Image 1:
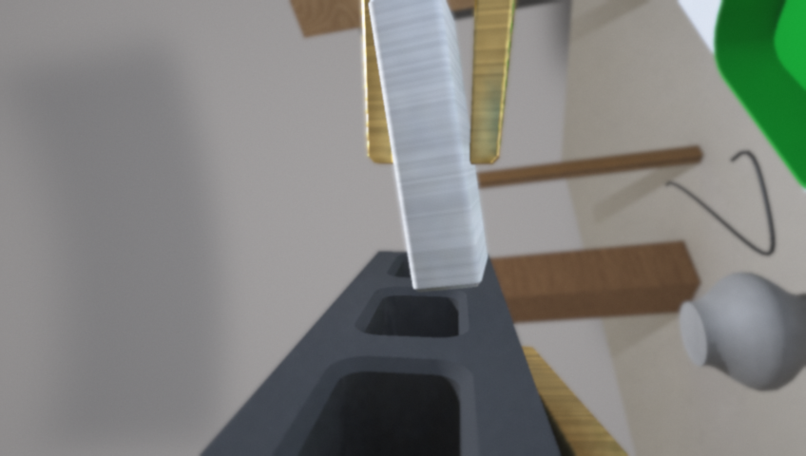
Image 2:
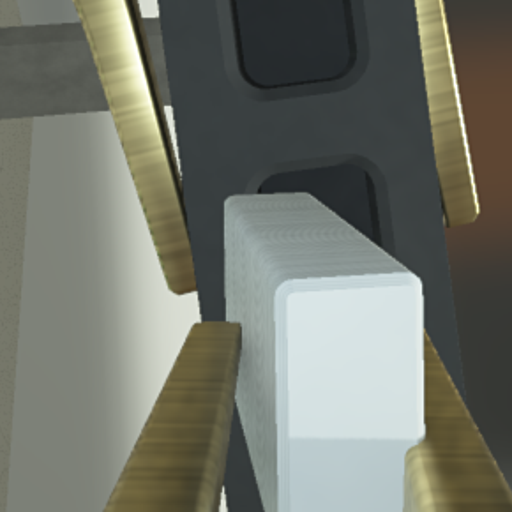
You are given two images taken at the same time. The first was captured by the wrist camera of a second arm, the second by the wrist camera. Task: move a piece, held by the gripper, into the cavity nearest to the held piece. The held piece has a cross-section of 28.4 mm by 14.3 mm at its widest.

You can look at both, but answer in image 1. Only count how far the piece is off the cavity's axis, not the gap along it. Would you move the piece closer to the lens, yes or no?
No

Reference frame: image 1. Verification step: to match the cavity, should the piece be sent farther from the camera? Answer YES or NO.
YES

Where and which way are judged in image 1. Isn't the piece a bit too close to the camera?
Yes

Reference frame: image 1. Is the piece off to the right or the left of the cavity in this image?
The right

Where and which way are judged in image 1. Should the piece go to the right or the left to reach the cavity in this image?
The left

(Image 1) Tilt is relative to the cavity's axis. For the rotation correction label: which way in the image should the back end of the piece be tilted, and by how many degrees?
Right, 9°

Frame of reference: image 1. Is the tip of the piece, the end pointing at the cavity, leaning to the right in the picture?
Yes
